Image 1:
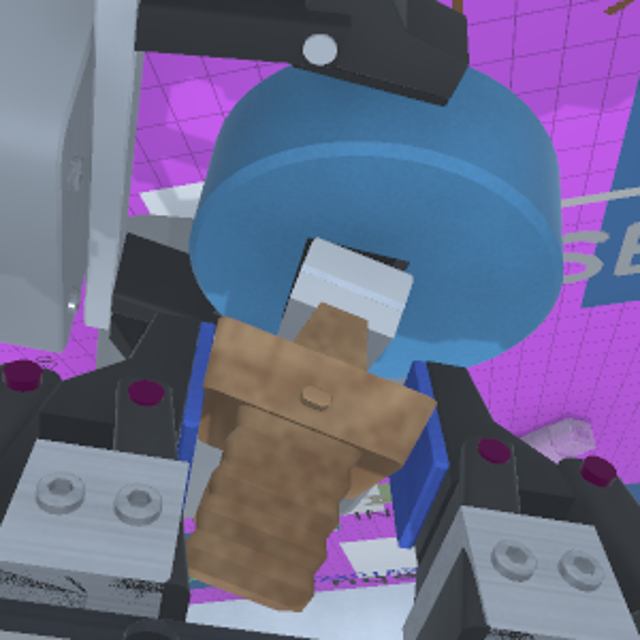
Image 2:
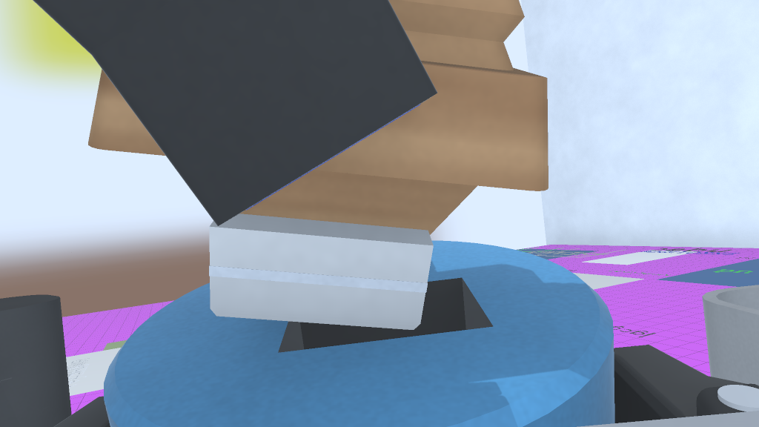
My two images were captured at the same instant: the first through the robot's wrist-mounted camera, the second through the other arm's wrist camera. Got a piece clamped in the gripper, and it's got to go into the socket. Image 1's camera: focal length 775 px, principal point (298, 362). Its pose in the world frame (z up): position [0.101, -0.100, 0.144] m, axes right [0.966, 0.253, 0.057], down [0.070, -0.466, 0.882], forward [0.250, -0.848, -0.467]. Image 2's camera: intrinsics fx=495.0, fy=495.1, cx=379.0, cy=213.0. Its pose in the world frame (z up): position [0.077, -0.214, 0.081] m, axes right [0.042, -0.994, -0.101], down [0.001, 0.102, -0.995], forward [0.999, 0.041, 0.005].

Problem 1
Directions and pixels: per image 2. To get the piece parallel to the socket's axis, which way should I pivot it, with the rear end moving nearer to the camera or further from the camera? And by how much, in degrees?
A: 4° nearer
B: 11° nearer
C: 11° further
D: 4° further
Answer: C

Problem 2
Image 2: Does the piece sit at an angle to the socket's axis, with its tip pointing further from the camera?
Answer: yes

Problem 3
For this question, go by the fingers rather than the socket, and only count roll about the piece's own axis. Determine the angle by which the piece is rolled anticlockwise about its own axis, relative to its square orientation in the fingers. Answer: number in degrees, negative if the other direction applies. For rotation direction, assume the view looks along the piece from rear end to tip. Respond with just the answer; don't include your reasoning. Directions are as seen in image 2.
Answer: 2

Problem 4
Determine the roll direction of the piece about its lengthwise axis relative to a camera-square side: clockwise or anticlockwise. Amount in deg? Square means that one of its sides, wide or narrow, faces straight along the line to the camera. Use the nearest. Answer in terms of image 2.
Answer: clockwise, 1°

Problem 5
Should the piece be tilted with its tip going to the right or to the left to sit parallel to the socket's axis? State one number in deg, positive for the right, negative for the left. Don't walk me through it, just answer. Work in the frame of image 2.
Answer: 12
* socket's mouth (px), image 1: (341, 292)
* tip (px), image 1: (349, 285)
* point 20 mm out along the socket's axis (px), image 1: (327, 388)
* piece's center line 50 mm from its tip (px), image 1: (241, 573)
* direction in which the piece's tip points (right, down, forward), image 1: [0.34, -0.88, 0.33]
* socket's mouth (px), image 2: (382, 310)
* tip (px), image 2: (321, 289)
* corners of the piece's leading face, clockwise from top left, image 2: (245, 255), (402, 268), (413, 330), (216, 316)
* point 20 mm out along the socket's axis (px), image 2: (365, 160)
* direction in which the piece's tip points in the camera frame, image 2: [-0.11, 0.93, 0.35]
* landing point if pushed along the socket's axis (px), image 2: (324, 316)
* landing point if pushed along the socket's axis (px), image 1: (352, 267)

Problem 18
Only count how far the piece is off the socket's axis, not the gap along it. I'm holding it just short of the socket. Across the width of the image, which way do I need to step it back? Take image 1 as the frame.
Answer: To the left.
